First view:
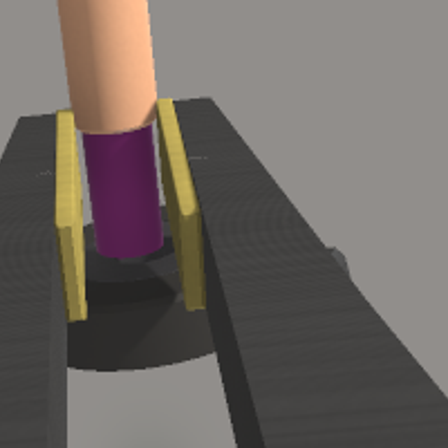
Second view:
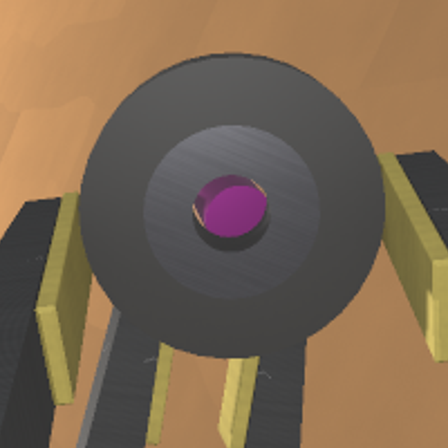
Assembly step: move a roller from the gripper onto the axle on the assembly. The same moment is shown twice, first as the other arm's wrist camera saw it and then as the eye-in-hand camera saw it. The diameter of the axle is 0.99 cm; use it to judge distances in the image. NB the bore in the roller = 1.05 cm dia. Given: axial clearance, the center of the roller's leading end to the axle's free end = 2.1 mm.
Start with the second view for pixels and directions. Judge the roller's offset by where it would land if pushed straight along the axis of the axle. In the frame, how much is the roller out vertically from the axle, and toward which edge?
3.2 mm, toward the top edge
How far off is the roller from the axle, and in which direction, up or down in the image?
3.2 mm up
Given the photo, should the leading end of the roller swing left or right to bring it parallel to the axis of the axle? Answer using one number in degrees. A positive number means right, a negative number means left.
-6
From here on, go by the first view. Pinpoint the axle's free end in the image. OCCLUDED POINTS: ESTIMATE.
(129, 245)
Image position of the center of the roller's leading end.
(146, 249)
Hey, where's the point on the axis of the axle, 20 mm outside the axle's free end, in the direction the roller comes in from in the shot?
(143, 367)
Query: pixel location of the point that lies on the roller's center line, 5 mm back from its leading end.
(152, 280)
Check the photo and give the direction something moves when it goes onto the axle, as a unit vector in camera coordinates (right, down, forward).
[-0.13, -0.92, -0.37]
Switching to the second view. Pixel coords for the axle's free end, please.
(240, 219)
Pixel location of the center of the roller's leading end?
(229, 200)
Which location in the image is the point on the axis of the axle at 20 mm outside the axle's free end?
(261, 250)
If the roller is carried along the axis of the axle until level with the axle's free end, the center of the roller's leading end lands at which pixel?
(227, 198)
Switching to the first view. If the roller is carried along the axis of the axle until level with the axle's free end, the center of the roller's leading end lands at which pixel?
(144, 236)
